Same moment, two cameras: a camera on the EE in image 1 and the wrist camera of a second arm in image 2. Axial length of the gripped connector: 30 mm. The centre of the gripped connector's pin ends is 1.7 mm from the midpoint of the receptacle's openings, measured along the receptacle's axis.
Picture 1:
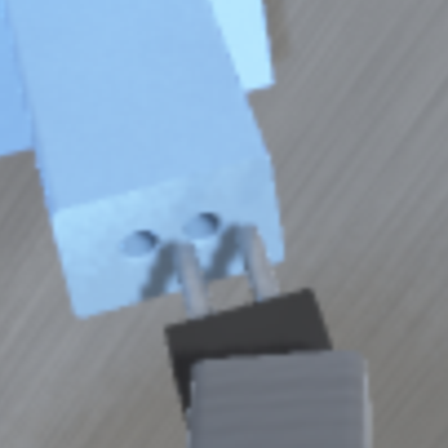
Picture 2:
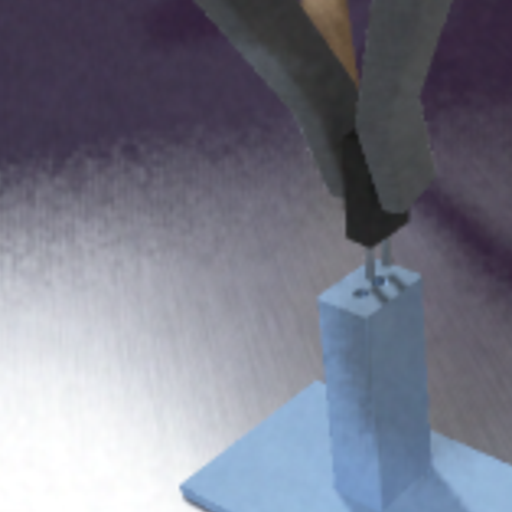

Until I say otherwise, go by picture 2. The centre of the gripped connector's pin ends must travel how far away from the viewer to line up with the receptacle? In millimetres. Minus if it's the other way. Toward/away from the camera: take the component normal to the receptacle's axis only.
-2.5

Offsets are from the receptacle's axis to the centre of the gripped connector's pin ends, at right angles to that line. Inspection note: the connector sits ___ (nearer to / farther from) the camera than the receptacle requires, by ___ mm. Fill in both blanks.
Farther from, 2.5 mm

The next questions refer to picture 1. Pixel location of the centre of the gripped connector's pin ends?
(214, 240)

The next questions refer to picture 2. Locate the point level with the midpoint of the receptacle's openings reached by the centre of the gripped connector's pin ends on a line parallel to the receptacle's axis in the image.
(379, 278)

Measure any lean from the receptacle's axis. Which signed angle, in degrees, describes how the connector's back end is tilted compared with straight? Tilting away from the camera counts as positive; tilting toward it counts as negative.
-3°

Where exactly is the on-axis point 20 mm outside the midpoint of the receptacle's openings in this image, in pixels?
(363, 191)

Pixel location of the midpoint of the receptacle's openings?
(369, 286)

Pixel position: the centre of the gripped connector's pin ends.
(378, 270)

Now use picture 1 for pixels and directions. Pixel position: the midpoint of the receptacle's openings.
(171, 238)

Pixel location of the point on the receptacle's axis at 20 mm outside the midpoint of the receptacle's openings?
(234, 443)

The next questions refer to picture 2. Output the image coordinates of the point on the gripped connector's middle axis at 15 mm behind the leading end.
(376, 202)

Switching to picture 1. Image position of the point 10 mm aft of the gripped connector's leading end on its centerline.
(245, 344)

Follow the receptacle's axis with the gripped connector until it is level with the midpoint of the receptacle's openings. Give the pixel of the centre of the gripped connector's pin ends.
(209, 225)

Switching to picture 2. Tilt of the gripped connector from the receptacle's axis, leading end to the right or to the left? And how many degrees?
left, 2°
